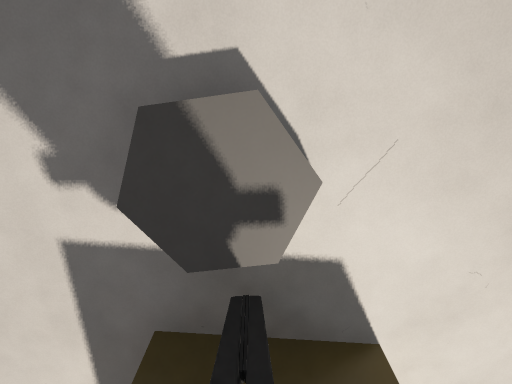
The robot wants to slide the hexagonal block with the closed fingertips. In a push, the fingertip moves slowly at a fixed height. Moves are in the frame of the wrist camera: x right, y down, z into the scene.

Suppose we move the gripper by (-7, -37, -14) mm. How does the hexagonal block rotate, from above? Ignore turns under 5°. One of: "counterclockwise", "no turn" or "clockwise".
no turn
